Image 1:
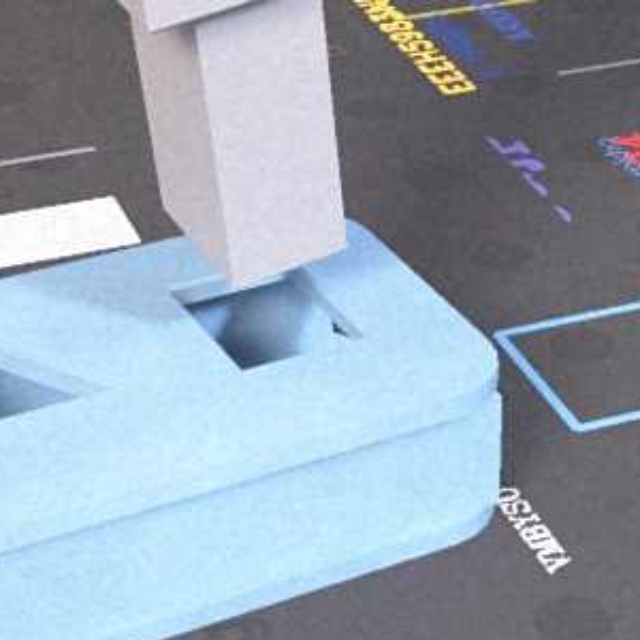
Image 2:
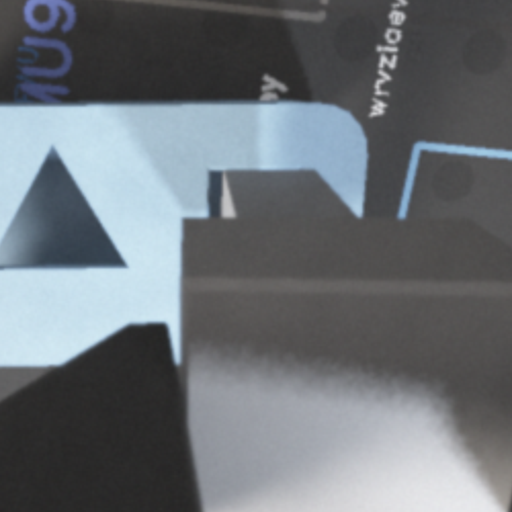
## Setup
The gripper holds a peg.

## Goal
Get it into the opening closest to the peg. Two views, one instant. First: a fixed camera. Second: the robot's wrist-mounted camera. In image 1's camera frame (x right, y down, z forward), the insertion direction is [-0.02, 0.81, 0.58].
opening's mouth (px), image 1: [266, 310]
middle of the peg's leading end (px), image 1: [254, 231]
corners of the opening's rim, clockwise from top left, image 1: [170, 287], [289, 258], [366, 334], [242, 368]
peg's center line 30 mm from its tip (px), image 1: [231, 66]
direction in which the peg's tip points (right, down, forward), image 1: [0.03, 0.73, 0.68]
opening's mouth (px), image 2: [252, 226]
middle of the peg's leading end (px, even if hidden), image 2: [265, 226]
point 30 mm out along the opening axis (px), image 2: [286, 263]
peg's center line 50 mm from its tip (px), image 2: [310, 338]
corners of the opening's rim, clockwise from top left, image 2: [210, 170], [299, 169], [292, 280], [207, 281]
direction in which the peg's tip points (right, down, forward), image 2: [0.10, -0.32, 0.94]
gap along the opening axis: 12.9 mm
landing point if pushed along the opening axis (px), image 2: [252, 213]
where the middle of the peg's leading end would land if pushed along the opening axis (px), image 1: [257, 301]
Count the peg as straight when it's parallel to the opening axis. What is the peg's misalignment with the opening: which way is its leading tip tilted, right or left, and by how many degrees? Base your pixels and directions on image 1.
Right, 4 degrees
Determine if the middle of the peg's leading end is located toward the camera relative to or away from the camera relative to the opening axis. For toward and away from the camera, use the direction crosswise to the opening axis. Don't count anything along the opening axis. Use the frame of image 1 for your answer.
away
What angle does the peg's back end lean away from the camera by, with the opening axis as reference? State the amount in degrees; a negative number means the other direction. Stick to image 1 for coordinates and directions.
-7
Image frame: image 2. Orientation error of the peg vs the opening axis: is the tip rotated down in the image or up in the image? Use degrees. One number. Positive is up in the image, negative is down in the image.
5
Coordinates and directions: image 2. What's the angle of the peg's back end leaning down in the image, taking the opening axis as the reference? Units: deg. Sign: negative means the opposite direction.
5
